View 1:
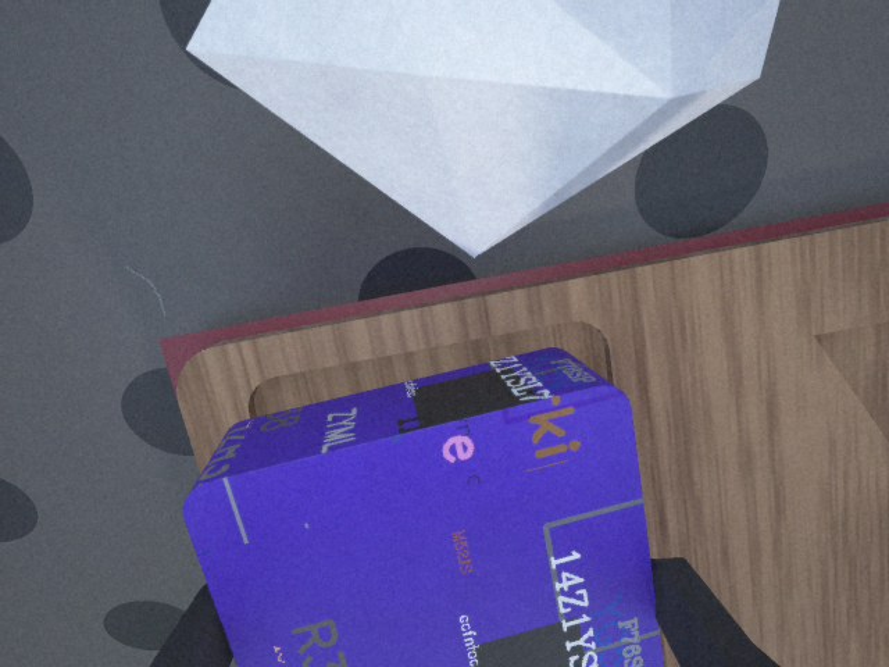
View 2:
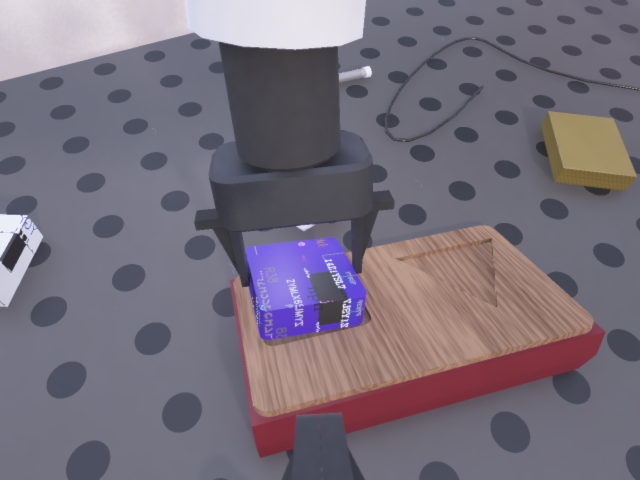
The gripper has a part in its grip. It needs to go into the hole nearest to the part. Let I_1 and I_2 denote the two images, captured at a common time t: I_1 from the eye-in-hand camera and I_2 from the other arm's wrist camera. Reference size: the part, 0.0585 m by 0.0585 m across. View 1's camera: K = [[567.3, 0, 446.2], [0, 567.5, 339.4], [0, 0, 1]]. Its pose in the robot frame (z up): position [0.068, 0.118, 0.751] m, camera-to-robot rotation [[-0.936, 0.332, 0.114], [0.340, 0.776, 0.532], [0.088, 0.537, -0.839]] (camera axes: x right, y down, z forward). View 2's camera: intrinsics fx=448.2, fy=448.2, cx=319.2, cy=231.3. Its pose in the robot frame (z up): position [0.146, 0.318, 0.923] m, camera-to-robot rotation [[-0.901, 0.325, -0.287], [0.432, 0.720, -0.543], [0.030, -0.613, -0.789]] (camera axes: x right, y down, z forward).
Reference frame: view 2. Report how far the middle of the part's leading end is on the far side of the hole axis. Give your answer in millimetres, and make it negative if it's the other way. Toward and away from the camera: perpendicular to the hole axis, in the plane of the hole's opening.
-2
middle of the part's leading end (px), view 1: [435, 539]
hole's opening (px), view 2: [307, 299]
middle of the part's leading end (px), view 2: [301, 297]
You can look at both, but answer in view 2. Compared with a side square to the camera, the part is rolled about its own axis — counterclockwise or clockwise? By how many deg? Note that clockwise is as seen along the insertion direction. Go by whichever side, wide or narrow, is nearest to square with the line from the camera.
15° counterclockwise
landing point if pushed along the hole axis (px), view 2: [302, 302]
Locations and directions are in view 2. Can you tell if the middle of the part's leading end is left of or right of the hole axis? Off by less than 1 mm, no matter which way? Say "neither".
left
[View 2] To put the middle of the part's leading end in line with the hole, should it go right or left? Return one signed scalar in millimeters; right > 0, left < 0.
4
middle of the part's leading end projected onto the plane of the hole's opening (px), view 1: [435, 526]
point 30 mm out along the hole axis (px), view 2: [303, 259]
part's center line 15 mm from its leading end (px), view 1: [448, 596]
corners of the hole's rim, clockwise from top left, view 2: [250, 278], [341, 259], [374, 322], [265, 348]
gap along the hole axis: 4 mm
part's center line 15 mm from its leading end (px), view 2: [302, 277]
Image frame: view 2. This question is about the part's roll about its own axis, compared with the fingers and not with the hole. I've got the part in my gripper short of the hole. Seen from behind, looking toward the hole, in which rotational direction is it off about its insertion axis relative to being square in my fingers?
Counter-clockwise
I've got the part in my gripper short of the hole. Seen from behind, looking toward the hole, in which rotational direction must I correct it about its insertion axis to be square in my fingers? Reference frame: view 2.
Clockwise
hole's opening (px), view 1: [455, 514]
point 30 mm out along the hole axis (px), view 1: [465, 637]
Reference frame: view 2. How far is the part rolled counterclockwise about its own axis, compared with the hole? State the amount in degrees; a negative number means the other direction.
1
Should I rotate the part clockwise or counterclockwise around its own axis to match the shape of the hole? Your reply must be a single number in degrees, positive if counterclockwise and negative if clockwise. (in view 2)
-1
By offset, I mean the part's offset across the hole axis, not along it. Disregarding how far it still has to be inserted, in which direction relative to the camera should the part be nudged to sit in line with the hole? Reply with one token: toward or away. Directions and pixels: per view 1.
toward
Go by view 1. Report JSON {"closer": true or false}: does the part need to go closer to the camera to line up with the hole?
{"closer": true}
